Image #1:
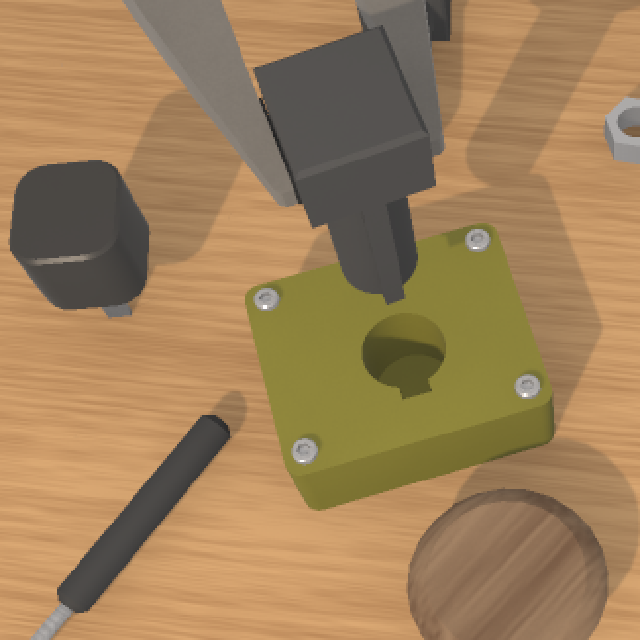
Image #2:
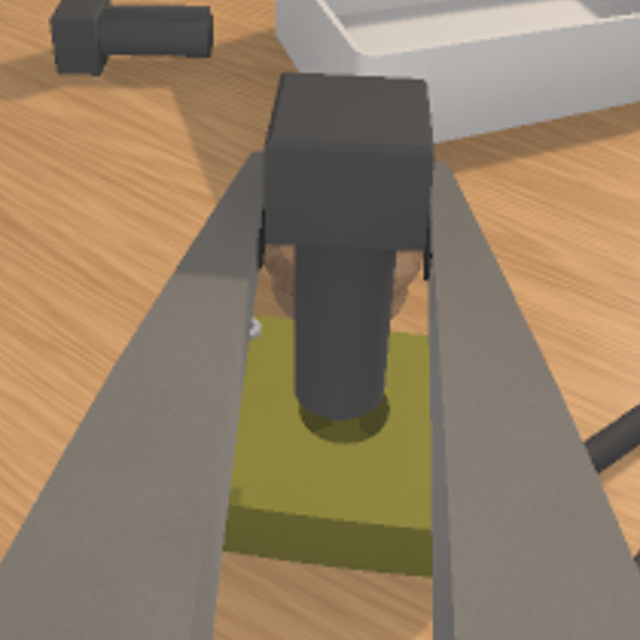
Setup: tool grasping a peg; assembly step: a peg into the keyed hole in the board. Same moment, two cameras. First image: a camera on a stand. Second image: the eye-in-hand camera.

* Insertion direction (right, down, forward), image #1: [0.05, 0.39, 0.92]
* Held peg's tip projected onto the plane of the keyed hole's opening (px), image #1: [393, 308]
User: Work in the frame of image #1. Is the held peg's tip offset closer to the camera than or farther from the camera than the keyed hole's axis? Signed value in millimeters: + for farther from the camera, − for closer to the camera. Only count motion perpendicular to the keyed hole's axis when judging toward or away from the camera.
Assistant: 12
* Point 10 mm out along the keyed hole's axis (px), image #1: [397, 329]
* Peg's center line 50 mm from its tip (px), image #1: [349, 138]
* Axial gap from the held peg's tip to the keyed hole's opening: 23 mm
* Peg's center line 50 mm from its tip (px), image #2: [348, 175]
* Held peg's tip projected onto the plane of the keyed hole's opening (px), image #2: [335, 449]
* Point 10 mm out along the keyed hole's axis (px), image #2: [345, 380]
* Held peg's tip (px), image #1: [378, 258]
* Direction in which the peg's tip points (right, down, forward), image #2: [-0.05, 0.88, 0.47]
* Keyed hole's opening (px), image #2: [344, 407]
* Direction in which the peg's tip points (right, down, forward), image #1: [0.00, 0.29, 0.96]
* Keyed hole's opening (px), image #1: [403, 349]
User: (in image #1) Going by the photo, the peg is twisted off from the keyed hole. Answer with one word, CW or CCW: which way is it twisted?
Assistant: CCW
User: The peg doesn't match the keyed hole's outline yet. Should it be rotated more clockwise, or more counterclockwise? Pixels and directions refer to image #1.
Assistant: It should be rotated more clockwise.
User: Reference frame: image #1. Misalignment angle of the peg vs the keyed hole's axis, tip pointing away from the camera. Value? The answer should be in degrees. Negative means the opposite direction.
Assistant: 6.5
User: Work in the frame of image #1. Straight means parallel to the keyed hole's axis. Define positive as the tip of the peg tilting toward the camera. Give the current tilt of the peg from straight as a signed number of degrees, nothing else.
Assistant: -6.5
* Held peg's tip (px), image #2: [339, 387]
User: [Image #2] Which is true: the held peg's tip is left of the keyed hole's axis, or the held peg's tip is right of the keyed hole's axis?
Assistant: Left
